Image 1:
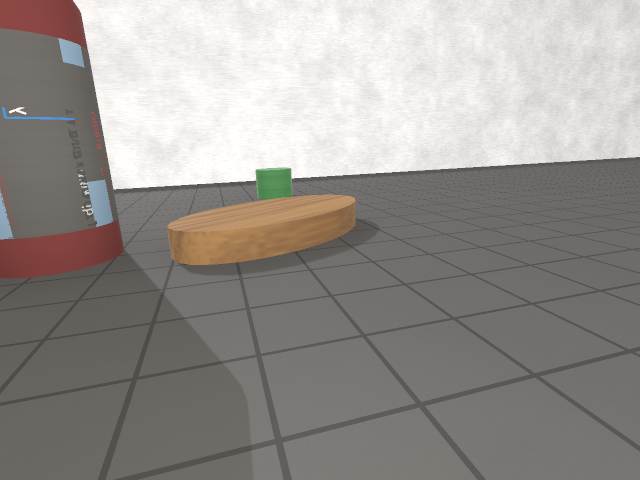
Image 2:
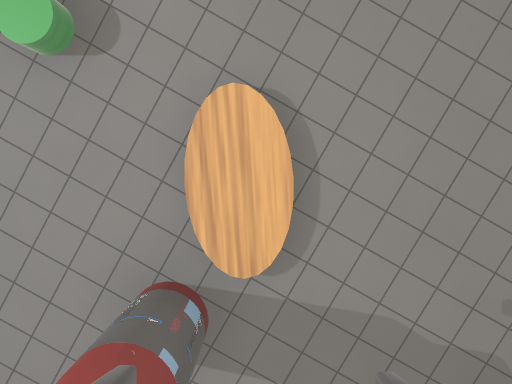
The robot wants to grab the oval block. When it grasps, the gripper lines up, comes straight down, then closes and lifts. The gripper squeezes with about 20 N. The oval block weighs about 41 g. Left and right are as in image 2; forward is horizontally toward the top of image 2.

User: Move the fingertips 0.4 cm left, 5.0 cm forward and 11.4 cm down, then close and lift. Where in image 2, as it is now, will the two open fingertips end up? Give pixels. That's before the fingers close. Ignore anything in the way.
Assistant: (191, 179) and (314, 181)

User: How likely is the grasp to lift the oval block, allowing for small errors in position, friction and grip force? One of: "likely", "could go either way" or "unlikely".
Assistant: unlikely
